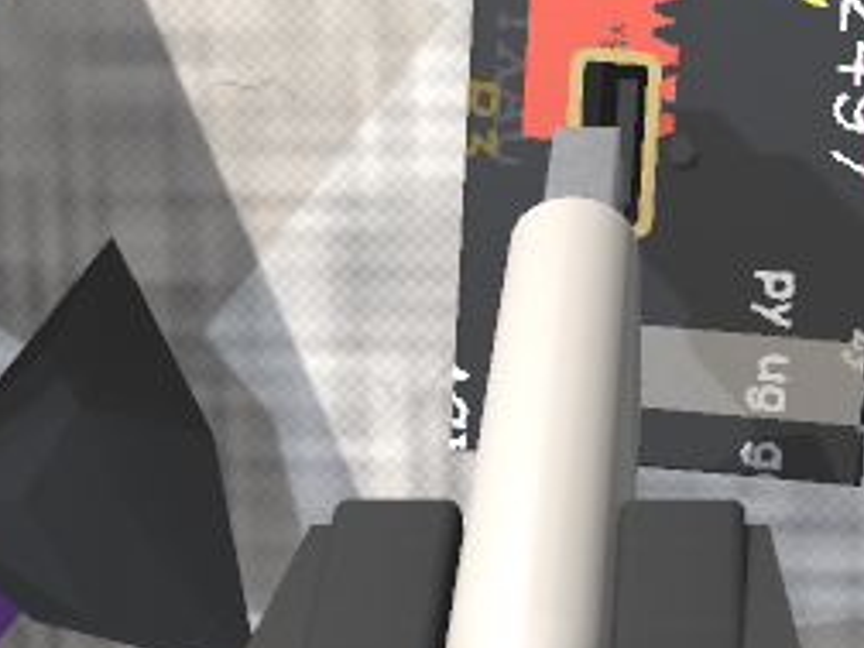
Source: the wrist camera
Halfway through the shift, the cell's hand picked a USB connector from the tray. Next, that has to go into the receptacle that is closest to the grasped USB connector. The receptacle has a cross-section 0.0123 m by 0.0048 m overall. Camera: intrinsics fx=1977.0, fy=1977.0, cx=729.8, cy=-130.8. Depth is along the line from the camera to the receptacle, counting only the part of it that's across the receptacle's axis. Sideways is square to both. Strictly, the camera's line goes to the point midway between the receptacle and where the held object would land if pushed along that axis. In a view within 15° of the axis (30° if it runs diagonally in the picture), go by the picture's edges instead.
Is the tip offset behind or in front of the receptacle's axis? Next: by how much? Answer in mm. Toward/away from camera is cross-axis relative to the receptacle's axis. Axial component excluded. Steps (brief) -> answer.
Tip at [590, 197], receptacle at [611, 143]
Gap along the axis ≈ 11.2 mm
Pushed straight in, it lands at [610, 154]
Its miss has a component of 10.6 px away from the viewer
Scale that way ≈ 13.06 px/mm
Offset = 10.6 / 13.06 = 0.8 mm
=> Behind, 0.8 mm

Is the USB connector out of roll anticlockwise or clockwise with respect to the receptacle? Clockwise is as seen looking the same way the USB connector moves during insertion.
Anticlockwise

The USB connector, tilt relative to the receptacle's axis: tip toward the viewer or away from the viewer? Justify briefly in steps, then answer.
Tip at [590, 197]
30 mm back along its center line: [555, 523]
If it were straight, that would be at [514, 356]
The difference has a component of 148.2 px away from the viewer
At about 17.46 px/mm, that's 148.2 / 17.46 = 8.5 mm
Its tail end leans asin(8.5 / 30) = 16° that way, so its tip points toward the viewer
=> Toward

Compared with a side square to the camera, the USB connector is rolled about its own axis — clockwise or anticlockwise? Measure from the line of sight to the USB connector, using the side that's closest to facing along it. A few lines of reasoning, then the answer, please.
Across its tip, its midline runs from [557, 197] to [622, 197]
Square to the camera, that would run from [557, 194] to [622, 200]
So it's rolled about 7° anticlockwise
=> Anticlockwise

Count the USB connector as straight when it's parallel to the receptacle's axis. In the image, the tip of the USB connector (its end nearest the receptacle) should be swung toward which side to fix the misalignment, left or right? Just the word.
right

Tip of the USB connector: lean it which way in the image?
Right
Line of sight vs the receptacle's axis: 16°
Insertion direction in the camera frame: [0.06, -0.12, 0.99]
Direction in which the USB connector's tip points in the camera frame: [0.00, -0.45, 0.89]
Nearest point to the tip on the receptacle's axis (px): [591, 185]
